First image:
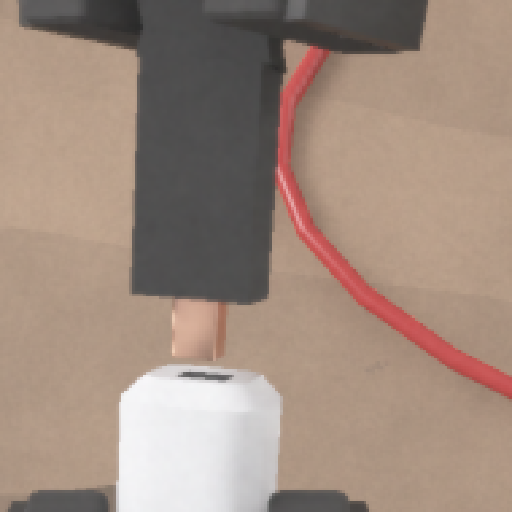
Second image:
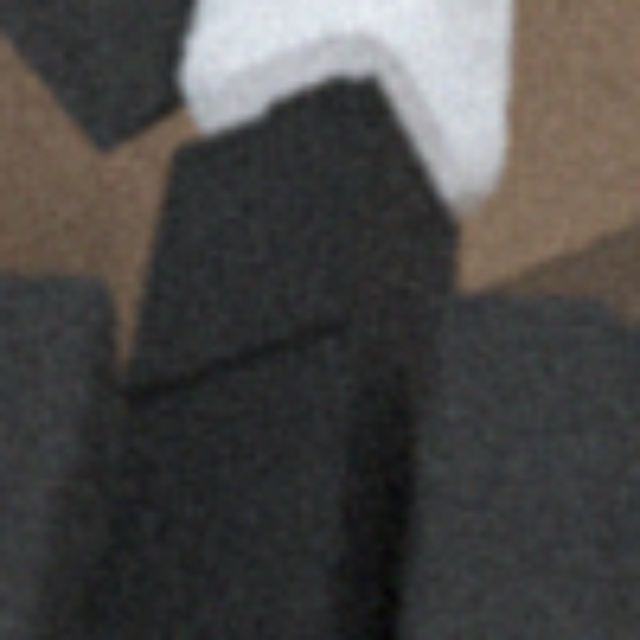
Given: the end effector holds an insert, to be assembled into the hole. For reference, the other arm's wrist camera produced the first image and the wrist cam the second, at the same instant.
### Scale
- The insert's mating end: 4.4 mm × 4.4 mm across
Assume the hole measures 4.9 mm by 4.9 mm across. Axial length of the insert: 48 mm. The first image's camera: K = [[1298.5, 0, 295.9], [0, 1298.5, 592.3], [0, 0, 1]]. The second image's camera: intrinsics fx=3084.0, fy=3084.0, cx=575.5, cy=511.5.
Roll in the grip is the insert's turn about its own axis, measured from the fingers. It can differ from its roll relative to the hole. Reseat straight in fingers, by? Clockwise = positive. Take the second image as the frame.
+26.2°
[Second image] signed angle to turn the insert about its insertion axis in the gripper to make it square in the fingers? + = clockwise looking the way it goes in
+26.2°
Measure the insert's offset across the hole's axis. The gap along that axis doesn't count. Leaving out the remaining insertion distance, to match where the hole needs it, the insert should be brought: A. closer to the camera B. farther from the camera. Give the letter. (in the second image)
B
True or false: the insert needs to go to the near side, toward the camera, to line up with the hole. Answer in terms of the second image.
False
